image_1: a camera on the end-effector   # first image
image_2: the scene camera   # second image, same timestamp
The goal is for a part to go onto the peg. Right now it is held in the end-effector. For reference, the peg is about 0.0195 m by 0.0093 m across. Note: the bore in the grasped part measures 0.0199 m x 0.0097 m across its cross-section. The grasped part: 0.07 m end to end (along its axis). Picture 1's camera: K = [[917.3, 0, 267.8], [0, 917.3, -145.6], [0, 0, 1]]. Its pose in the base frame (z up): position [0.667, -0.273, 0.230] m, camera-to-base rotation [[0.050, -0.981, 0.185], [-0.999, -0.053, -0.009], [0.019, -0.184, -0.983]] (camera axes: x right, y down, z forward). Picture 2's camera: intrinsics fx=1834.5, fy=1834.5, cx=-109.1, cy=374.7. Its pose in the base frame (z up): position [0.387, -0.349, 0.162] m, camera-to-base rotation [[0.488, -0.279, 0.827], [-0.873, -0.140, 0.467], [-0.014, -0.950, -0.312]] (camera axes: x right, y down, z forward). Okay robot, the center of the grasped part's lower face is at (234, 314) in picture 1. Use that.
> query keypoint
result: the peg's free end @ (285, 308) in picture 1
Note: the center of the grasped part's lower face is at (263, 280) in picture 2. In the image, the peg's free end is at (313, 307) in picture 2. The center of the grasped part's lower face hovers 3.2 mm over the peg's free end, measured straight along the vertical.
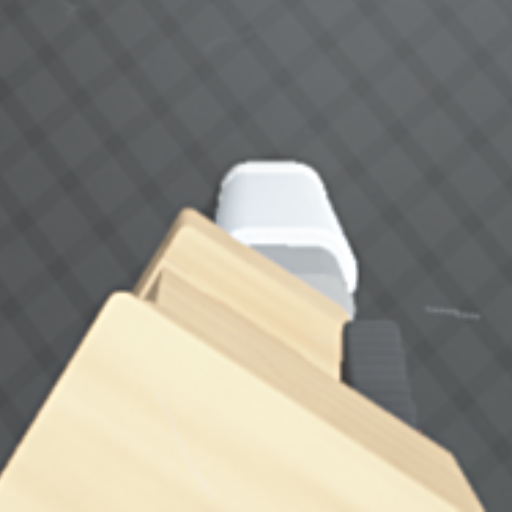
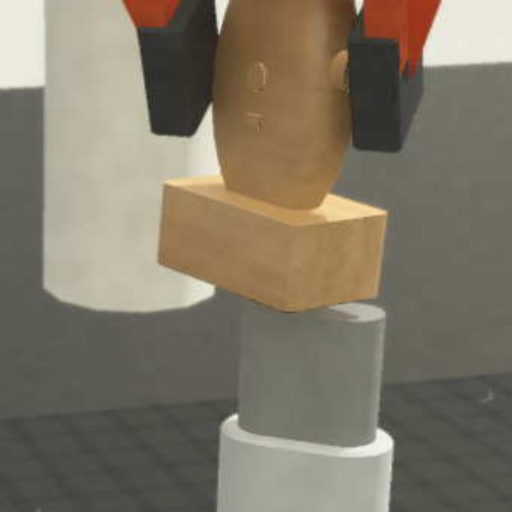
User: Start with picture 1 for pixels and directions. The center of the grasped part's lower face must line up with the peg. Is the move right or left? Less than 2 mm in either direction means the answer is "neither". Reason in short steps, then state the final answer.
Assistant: Leading end at (234, 314), peg at (285, 308)
Gap along the axis ≈ 3.2 mm
Pushed straight on, it lands at (235, 307)
Its miss has a component of 50.6 px left
Scale that way ≈ 7.06 px/mm
Offset = 50.6 / 7.06 = 7.2 mm
Answer: right
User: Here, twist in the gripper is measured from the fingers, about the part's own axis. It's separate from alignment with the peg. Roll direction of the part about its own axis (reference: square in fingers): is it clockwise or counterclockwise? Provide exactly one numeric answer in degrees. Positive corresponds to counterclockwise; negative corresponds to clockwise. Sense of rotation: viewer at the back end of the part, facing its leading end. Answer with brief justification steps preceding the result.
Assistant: Across its leading end, its midline runs from (151, 260) to (318, 369)
Square in the fingers, that would run from (135, 315) to (333, 313)
So it's rolled about 32° clockwise
Answer: -32
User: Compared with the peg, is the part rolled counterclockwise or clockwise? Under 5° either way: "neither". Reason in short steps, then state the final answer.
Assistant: Across its leading end, its midline runs from (151, 260) to (318, 369)
Matched to the peg, that would run from (135, 315) to (333, 313)
So it's rolled about 32° clockwise
Answer: clockwise
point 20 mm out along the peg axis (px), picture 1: (292, 358)
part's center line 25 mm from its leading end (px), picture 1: (242, 383)
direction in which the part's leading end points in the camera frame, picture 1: [-0.07, 0.19, 0.98]
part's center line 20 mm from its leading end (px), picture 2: (278, 138)
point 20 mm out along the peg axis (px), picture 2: (322, 164)
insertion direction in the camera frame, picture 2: [0.01, 0.95, 0.31]
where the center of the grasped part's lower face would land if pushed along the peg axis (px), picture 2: (262, 301)
